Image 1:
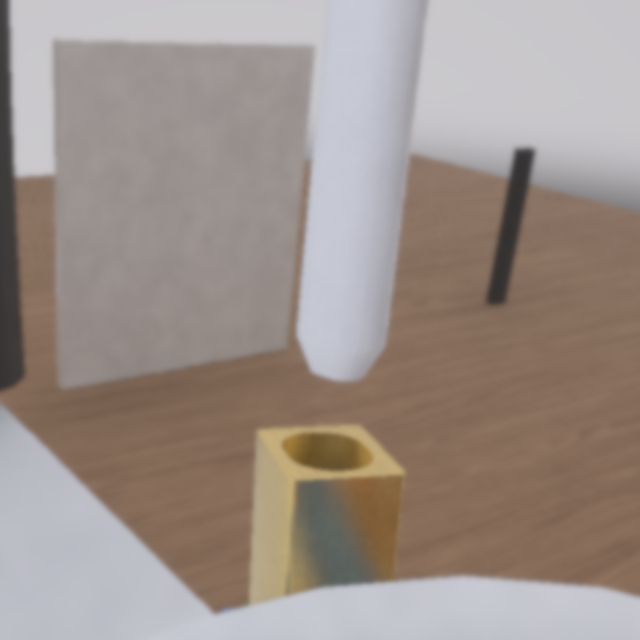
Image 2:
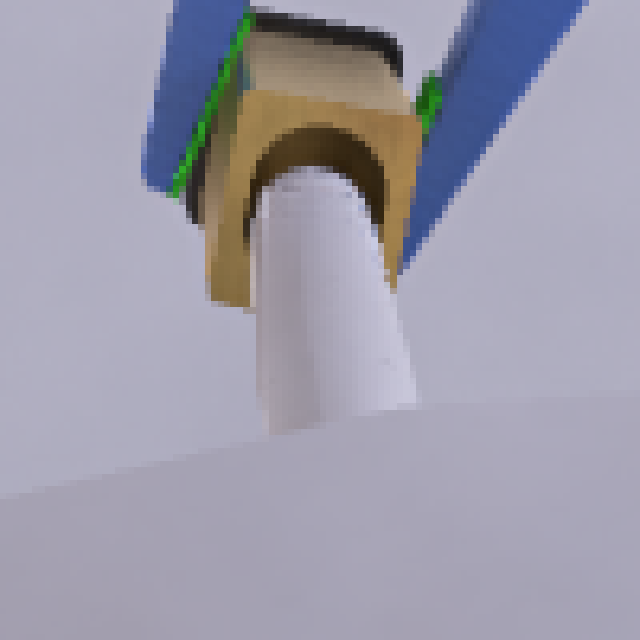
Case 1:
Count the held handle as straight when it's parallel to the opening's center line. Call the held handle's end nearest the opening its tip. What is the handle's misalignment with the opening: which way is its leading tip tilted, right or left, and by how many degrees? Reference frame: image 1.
Left, 2 degrees
